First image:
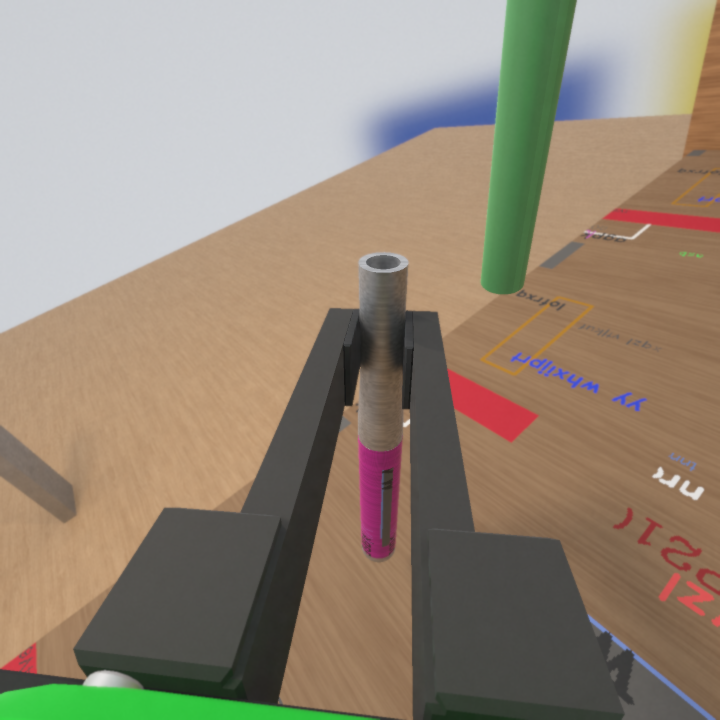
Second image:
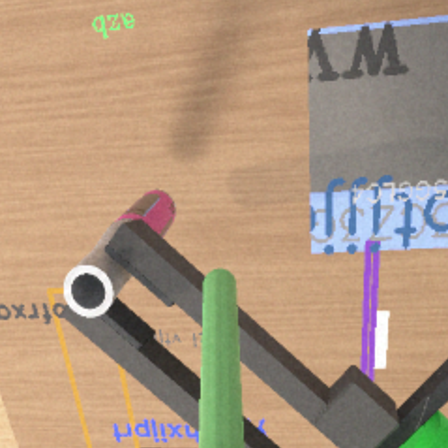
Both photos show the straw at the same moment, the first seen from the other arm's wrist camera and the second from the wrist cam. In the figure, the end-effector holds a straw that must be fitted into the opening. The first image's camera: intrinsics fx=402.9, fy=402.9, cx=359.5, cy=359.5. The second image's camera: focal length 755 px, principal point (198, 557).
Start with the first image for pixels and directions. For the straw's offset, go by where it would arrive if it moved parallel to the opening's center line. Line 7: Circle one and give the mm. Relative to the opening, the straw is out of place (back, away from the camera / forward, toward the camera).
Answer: Forward, toward the camera, 25.4 mm
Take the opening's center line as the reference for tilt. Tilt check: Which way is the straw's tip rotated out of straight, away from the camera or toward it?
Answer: The tip is rotated 10° away from the camera.
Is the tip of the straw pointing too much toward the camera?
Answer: No
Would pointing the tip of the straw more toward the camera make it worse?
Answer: No
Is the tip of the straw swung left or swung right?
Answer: It's swung right.
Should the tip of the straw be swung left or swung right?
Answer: It should be swung left.
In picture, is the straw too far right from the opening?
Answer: Yes
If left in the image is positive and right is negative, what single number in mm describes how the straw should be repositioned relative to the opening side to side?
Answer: +29.9 mm
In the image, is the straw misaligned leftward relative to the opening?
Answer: No
